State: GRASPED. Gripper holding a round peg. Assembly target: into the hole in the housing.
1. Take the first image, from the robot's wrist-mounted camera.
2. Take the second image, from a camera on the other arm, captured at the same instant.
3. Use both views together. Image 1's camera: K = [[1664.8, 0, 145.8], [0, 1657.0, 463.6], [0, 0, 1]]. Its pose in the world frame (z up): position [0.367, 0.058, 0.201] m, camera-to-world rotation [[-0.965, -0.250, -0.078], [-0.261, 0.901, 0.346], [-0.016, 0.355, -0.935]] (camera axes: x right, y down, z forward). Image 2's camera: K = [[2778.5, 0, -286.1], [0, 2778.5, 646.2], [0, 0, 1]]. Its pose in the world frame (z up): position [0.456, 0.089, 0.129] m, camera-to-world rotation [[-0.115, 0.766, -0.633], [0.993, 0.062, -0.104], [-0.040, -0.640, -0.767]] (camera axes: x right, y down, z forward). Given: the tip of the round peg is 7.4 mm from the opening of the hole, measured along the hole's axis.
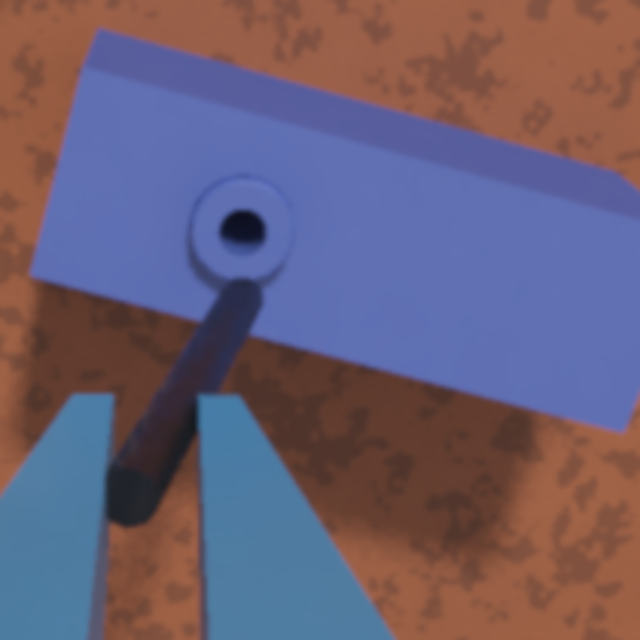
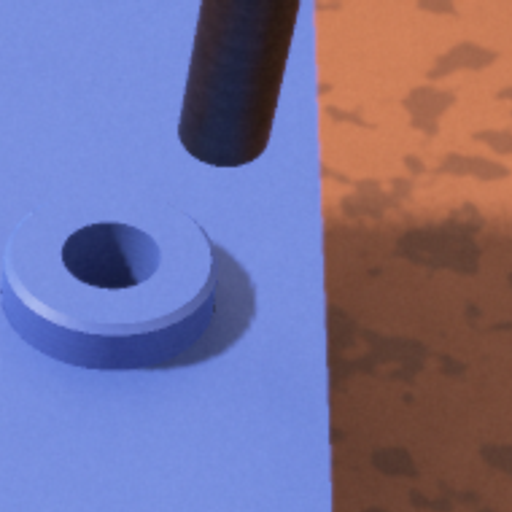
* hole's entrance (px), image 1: (242, 232)
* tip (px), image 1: (241, 298)
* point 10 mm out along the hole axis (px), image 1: (246, 255)
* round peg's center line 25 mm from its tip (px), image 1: (201, 369)
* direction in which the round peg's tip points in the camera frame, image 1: [0.19, -0.34, 0.92]
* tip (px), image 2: (223, 131)
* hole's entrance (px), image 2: (111, 255)
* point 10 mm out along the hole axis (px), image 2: (125, 98)
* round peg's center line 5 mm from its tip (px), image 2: (238, 61)
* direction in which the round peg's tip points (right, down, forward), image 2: [0.03, 0.49, 0.87]
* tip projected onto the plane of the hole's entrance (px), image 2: (209, 246)
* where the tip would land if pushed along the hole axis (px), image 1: (239, 279)
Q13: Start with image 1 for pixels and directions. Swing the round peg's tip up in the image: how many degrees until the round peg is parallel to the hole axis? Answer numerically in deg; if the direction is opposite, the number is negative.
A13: 1
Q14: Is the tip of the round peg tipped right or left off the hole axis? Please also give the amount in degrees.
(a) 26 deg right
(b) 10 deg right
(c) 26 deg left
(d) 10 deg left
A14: b
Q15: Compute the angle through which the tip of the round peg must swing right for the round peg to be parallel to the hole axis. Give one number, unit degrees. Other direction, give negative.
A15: -10
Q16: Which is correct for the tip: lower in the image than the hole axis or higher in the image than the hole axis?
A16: lower
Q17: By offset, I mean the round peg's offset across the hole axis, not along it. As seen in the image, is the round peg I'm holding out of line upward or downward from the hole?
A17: downward
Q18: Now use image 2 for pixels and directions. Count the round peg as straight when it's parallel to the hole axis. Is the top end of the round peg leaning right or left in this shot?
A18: Right.
